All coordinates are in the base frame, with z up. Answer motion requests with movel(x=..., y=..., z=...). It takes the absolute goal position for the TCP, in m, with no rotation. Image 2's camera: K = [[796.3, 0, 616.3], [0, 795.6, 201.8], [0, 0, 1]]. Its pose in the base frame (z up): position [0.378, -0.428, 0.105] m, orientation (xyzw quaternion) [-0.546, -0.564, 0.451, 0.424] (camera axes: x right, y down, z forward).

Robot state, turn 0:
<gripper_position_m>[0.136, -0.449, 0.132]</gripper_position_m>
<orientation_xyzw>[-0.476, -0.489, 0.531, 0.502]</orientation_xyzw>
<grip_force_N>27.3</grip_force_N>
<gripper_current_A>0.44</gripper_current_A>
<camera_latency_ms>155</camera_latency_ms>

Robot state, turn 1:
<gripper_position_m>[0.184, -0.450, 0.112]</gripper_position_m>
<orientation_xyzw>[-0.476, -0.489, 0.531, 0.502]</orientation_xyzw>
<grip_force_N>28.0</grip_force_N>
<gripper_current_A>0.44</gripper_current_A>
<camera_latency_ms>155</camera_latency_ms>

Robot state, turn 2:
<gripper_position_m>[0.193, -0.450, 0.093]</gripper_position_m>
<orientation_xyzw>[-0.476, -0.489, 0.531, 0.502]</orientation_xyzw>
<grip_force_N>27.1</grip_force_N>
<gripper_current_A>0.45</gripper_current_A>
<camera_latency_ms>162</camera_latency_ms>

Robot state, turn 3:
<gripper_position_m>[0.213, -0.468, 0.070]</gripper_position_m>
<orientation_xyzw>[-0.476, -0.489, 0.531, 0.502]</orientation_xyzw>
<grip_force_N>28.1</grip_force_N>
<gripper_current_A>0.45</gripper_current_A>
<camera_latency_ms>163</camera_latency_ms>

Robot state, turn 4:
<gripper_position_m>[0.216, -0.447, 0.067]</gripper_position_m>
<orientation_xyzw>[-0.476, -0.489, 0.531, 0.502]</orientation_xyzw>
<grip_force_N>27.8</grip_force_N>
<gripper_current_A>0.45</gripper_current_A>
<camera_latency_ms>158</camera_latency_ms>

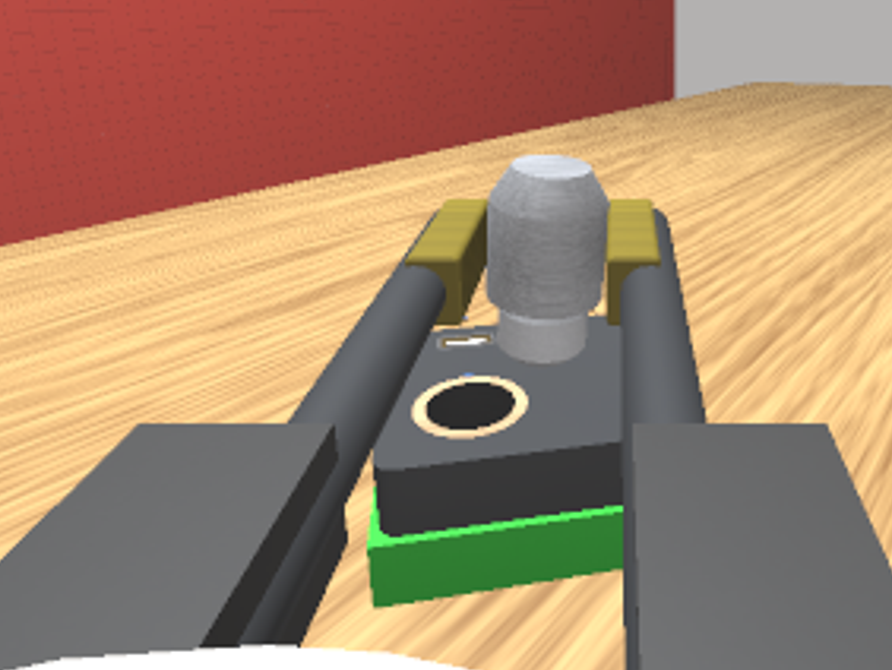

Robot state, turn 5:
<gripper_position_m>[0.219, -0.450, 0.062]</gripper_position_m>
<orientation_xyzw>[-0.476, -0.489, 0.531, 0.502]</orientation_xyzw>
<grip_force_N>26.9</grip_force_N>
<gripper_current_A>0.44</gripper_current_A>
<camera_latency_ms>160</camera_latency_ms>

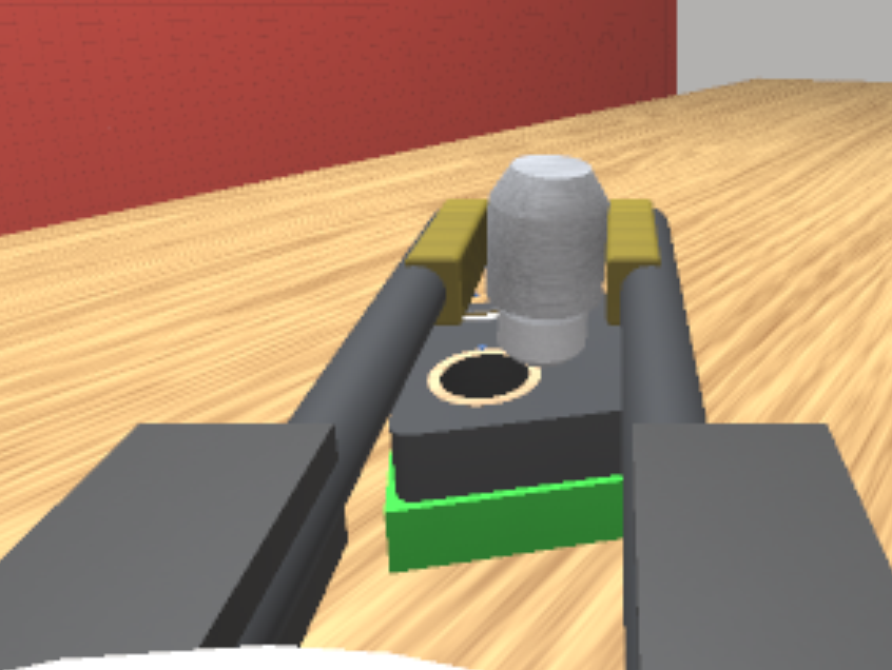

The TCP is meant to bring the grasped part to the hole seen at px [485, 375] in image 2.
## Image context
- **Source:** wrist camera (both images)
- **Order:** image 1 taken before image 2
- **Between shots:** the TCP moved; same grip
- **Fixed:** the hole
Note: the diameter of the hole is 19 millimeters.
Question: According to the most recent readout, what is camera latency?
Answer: 160 ms
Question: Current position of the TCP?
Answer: [0.219, -0.450, 0.062]
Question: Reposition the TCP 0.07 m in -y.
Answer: movel(x=0.219, y=-0.520, z=0.062)
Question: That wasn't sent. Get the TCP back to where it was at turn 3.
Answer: movel(x=0.213, y=-0.468, z=0.070)
